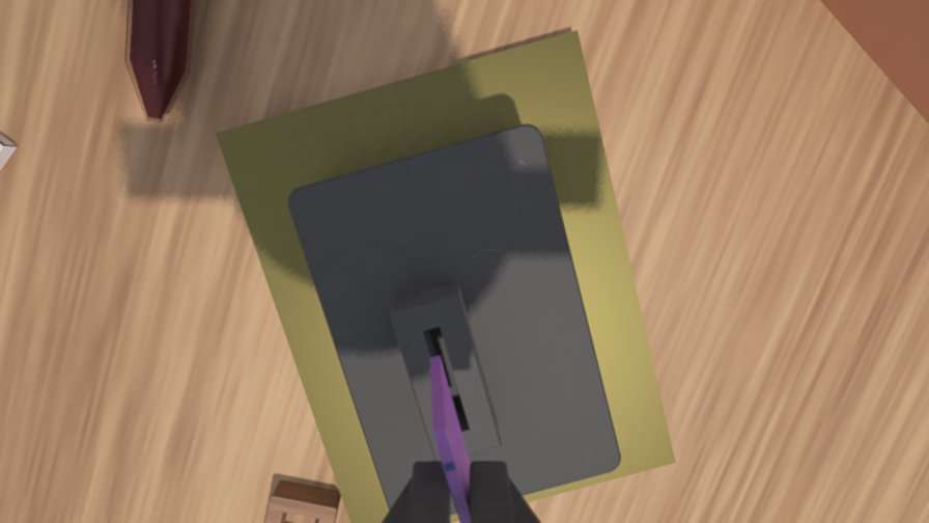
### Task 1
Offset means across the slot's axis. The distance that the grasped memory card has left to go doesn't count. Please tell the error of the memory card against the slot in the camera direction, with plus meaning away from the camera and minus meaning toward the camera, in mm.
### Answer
+1.8 mm
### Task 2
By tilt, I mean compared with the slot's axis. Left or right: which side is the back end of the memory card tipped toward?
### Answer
Right
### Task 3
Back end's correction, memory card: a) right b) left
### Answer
b
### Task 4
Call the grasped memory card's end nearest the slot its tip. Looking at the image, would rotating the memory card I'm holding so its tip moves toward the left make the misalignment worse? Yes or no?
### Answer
Yes
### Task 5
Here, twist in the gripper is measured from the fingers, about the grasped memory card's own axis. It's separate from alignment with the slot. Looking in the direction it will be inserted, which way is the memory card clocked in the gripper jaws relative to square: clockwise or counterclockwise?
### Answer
Counterclockwise
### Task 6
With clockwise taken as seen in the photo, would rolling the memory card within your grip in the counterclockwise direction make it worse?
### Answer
Yes
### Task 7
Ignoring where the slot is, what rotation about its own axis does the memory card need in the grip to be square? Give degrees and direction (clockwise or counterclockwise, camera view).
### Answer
15.0° clockwise
